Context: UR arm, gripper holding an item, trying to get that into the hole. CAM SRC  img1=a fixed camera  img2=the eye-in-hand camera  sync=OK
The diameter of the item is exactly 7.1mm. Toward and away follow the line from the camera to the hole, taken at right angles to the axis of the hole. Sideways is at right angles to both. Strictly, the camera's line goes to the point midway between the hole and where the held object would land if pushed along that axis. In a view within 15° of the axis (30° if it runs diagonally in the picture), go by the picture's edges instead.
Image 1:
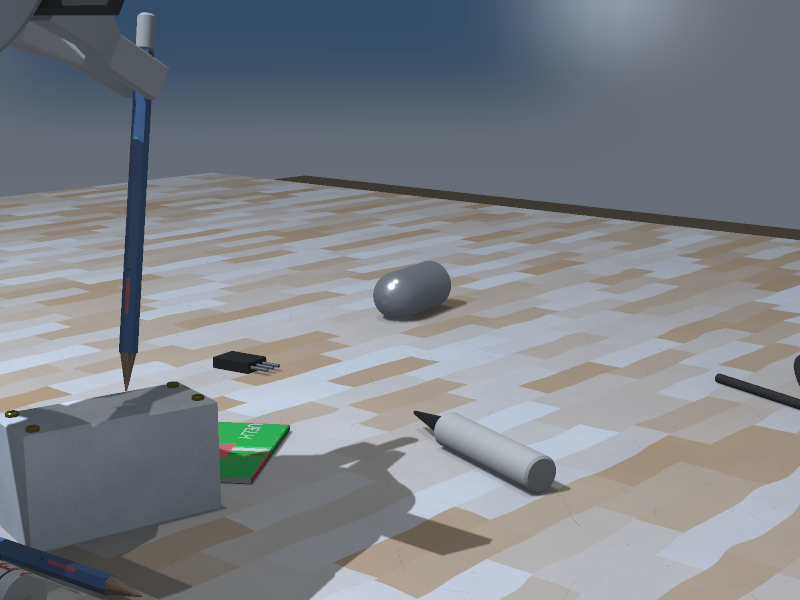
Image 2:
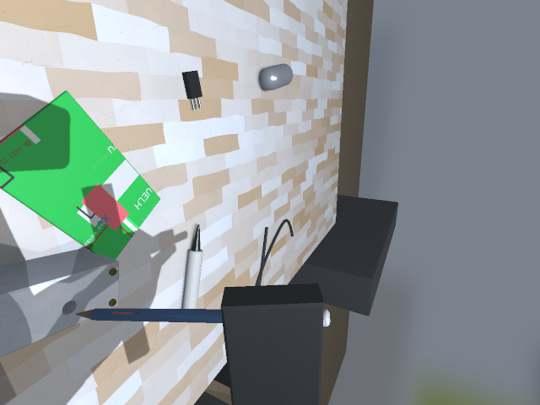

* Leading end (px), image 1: (126, 390)
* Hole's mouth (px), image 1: (126, 406)
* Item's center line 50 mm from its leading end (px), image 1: (133, 258)
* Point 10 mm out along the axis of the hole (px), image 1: (125, 380)
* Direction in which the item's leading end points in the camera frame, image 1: [-0.04, 1.00, -0.07]
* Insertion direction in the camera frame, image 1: [0.00, 0.98, 0.21]
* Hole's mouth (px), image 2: (70, 307)
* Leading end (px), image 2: (75, 314)
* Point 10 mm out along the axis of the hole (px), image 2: (80, 313)
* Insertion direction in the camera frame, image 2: [-0.88, -0.13, 0.45]
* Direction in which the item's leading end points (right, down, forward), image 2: [-0.96, 0.09, 0.28]
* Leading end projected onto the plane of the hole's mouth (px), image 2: (69, 310)
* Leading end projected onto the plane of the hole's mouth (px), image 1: (127, 407)
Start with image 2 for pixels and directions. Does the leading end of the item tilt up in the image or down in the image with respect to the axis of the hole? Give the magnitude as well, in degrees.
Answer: Down, 17°
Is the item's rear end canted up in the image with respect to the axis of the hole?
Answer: Yes
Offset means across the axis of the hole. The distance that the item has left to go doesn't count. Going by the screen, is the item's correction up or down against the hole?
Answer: The correction is up on the screen.
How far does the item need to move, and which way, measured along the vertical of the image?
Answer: 1.4 mm toward the top
